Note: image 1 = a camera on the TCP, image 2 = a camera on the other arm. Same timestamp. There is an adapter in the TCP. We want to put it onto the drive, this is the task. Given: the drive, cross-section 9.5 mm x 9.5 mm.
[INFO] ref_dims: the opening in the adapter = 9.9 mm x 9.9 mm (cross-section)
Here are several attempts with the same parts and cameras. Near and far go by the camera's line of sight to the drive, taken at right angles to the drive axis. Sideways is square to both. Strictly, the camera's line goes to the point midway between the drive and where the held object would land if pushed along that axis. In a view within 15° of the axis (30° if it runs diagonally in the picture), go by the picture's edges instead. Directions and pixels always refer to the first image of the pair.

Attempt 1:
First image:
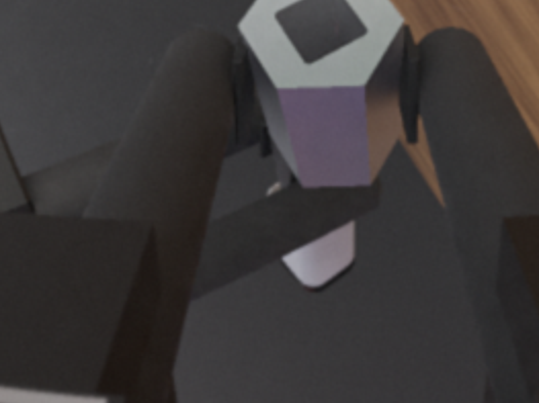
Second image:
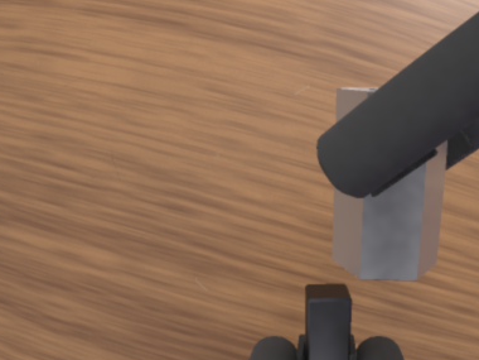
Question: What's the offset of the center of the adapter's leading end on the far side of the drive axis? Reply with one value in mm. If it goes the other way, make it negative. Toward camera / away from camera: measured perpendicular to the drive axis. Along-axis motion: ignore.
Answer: -10.3
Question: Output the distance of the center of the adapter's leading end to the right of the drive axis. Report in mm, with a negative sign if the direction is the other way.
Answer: 6.6
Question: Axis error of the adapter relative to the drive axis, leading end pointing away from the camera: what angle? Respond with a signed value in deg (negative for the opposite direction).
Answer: 2
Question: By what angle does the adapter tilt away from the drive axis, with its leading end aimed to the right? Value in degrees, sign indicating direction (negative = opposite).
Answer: 2
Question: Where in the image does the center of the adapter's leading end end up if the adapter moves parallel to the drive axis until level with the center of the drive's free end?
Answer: (336, 149)

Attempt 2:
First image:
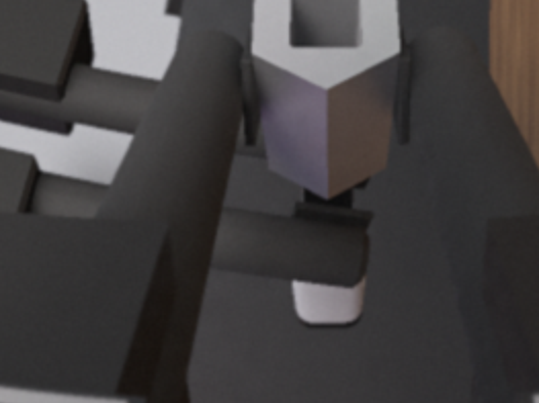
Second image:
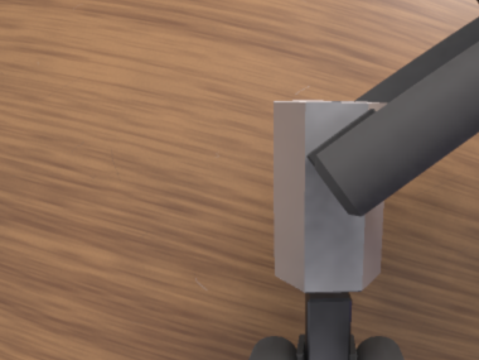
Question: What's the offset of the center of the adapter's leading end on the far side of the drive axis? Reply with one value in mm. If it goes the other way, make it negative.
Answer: 0.0
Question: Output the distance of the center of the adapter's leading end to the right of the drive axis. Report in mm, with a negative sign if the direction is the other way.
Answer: 0.0
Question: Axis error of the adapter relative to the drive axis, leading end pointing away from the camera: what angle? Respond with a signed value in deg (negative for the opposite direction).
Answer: 0
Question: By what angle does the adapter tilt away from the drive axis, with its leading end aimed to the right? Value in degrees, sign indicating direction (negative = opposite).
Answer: 0
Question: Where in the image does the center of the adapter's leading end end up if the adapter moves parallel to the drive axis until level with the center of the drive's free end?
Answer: (327, 149)

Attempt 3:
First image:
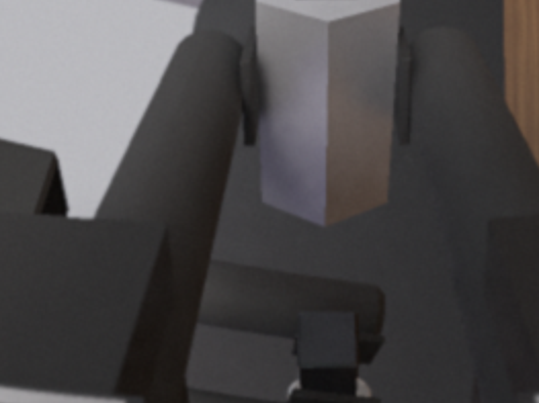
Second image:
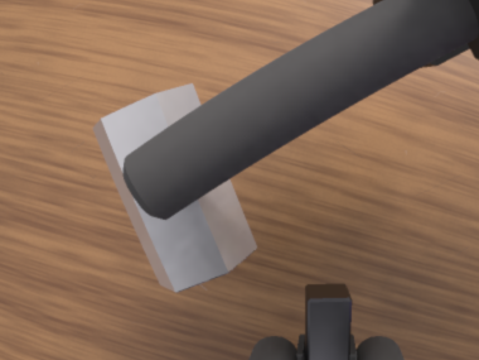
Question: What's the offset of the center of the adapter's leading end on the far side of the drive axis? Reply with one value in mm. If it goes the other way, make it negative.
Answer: 25.5
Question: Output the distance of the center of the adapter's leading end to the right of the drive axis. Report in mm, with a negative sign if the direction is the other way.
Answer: -0.1
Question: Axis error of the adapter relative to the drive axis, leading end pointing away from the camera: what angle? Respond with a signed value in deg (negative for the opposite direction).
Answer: -20
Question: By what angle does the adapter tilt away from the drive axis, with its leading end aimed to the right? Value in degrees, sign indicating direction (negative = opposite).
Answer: -1
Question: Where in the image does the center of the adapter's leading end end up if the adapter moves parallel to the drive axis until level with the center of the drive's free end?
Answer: (324, 198)

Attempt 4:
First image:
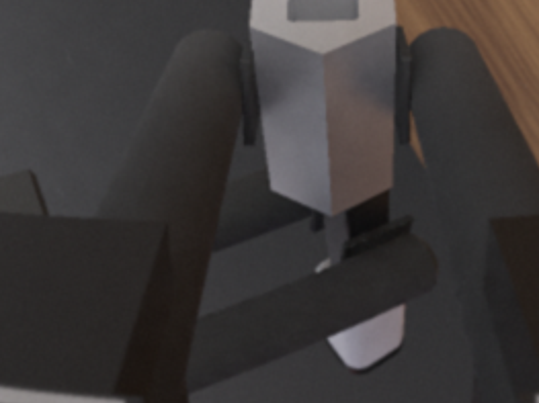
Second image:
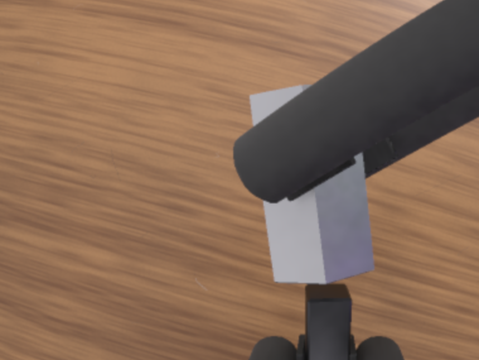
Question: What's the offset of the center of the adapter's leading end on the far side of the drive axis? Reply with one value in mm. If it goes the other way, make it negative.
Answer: -0.5
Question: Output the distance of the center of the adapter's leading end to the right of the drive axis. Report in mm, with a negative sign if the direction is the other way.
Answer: -3.5
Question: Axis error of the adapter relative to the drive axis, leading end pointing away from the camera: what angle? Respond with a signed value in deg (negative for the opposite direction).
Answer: -9
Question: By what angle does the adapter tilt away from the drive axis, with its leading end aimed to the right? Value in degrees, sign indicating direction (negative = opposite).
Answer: -2
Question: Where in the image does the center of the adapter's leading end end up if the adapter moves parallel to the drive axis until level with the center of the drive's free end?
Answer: (333, 180)

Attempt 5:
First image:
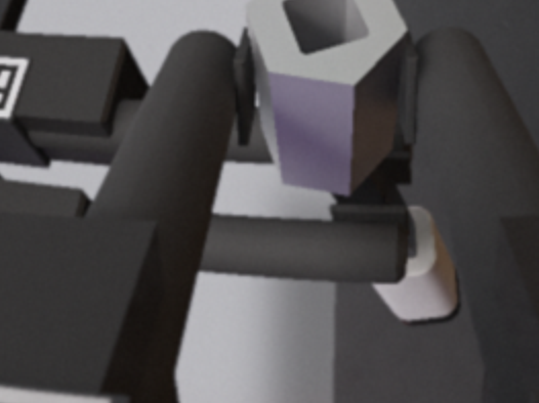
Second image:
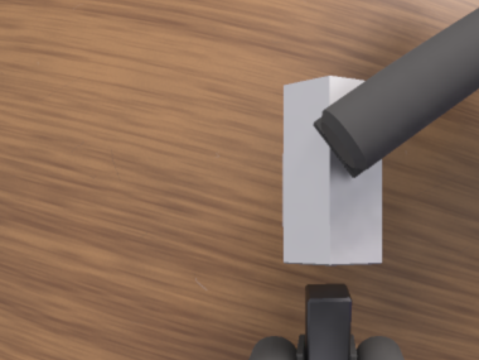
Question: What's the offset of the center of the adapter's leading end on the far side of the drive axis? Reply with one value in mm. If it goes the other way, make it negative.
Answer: -0.6
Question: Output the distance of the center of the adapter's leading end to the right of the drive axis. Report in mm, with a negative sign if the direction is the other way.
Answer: -1.5
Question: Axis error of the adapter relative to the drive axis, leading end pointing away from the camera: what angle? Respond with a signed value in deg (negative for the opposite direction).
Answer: 7
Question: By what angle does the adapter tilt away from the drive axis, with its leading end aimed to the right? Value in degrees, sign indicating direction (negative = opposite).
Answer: -13
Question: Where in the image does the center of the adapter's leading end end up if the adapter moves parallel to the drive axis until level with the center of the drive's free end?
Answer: (336, 157)

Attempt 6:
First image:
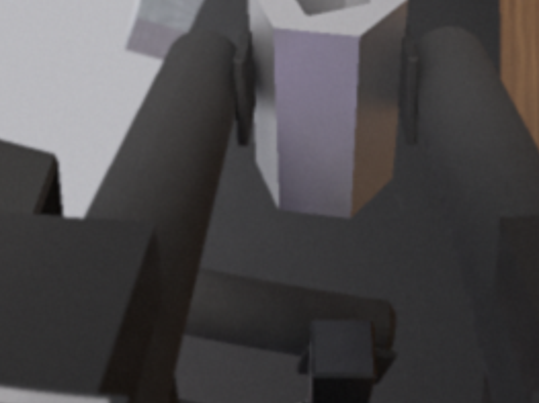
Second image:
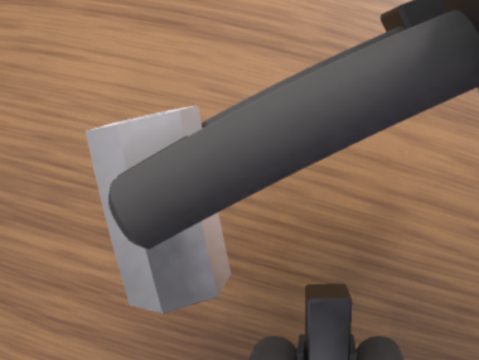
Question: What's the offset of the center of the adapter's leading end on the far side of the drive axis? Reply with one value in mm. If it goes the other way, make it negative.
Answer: 30.9
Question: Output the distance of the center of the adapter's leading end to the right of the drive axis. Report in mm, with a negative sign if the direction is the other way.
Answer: -5.4
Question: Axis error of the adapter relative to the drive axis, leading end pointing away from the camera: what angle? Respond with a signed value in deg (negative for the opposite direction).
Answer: -9
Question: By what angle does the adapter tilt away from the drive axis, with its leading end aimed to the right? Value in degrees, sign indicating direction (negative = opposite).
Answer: 2
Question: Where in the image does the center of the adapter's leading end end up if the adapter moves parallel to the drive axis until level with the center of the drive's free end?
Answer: (323, 177)
